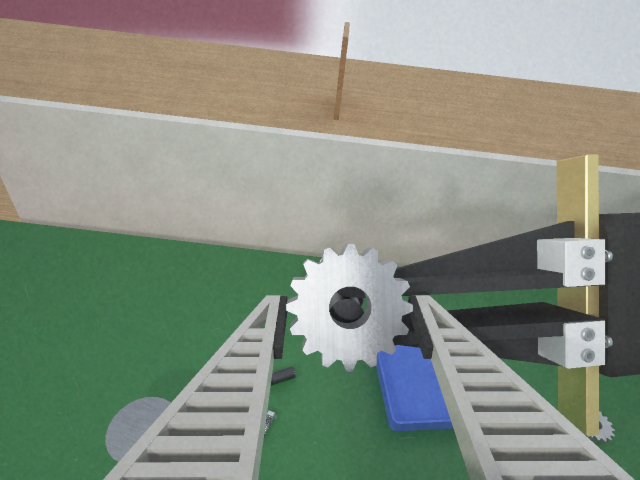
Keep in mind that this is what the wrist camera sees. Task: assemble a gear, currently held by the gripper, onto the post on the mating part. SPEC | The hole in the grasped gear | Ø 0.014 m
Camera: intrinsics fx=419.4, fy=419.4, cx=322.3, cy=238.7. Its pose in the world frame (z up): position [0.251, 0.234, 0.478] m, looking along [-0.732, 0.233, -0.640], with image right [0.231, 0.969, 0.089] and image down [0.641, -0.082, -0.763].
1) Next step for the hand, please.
Tilt the gear's tail end 2° to the left and 3° toward the bottom of the picture, pivoting on its leading end. Shift the gear 5.7 mm toward the bottom of the picture. Then guide it straight on.

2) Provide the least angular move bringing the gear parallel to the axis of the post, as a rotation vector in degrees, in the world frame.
[2, 3, -2]

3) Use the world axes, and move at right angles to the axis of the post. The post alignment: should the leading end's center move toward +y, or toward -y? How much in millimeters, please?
0.4 mm -y

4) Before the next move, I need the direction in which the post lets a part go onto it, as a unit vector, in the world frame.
[-0.76, 0.23, -0.60]

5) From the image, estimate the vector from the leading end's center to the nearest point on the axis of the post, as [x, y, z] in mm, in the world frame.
[3.4, -0.4, -4.5]

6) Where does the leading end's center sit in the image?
(346, 303)

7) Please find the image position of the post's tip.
(346, 317)

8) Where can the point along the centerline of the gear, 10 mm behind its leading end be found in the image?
(350, 307)

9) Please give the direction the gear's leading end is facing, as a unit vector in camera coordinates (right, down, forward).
[-0.05, 0.00, 1.00]

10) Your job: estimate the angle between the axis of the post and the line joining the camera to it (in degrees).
14

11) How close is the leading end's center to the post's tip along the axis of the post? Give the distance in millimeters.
Hard to tell from nearly end-on: probably 0 to 16 mm. A look from the side would help.

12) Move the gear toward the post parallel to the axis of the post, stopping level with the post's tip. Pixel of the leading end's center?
(346, 301)

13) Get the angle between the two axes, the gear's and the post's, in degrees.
4
